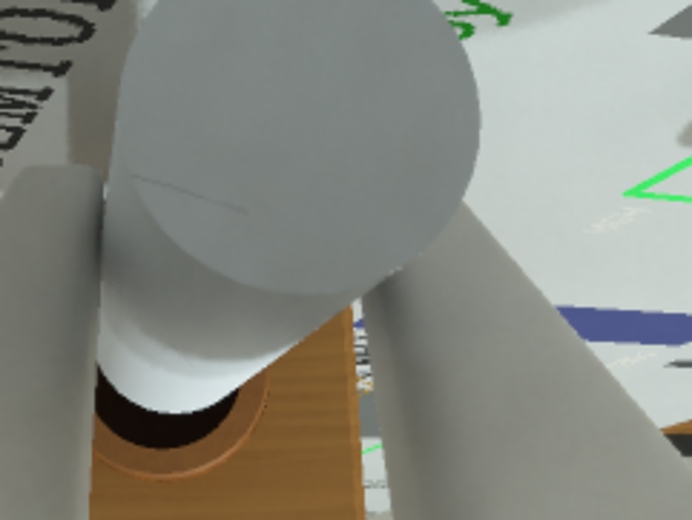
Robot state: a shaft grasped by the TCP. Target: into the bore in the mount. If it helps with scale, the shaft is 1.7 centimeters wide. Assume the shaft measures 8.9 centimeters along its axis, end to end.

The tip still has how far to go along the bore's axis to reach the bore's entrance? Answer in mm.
Unclear from nearly end-on: about 4 to 22 mm. A look from the side would help.
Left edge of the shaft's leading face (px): [90, 328]
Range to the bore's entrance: 17.3 cm
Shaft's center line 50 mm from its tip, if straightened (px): [164, 163]
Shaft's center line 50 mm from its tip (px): [221, 249]
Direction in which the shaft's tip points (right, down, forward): [-0.09, 0.20, 0.98]
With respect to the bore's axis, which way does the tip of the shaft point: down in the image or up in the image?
Up
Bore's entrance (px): [162, 369]
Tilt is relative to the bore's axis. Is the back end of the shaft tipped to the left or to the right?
right
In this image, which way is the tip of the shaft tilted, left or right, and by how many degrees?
Left, 4.7 degrees
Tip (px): [174, 328]
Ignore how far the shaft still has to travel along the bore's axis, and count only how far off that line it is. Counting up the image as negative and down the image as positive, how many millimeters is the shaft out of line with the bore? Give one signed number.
-2 mm
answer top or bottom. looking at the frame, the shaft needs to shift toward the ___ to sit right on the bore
bottom
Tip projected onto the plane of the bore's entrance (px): [176, 356]
